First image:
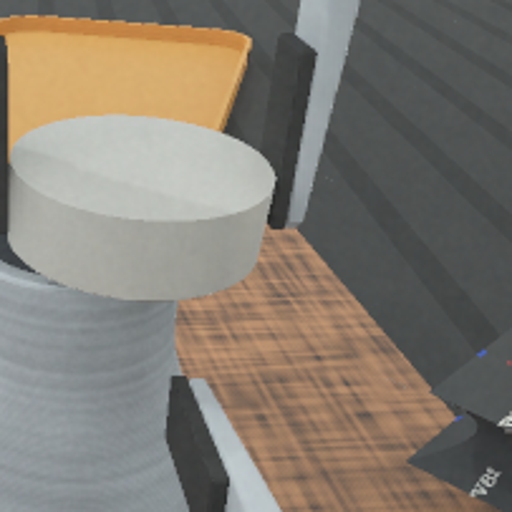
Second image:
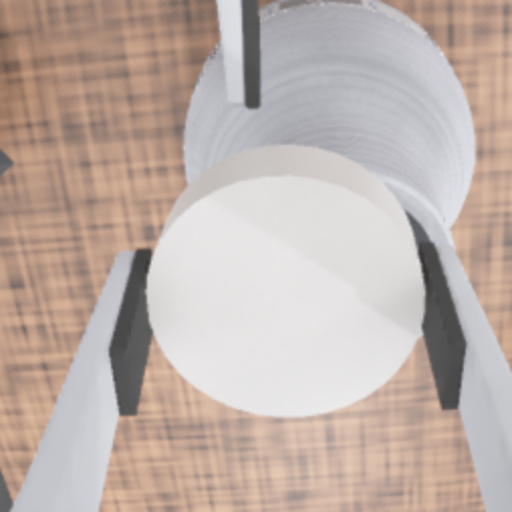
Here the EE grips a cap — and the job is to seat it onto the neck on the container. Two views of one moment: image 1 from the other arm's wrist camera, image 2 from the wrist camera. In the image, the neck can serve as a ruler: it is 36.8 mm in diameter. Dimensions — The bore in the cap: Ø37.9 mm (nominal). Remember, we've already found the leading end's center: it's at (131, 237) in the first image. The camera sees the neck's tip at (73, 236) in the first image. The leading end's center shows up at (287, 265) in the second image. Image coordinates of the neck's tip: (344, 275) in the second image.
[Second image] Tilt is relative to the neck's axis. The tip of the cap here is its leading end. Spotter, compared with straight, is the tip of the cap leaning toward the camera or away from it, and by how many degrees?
Away from the camera, 2°

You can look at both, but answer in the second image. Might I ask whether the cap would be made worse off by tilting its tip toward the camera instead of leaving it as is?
No
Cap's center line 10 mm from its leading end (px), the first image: (138, 179)
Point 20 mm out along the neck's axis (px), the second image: (352, 347)
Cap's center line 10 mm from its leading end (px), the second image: (285, 296)
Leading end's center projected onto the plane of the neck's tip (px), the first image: (130, 243)
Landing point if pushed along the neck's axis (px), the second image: (287, 261)
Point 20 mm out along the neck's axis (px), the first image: (80, 117)
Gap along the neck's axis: 1.1 mm

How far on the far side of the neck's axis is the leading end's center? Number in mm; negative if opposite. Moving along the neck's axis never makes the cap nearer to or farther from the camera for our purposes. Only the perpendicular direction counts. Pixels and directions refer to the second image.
-3.3

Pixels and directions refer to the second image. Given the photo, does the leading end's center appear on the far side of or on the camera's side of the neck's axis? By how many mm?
Camera's side, 3.3 mm
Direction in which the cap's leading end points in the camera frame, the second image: [0.02, -0.44, 0.90]
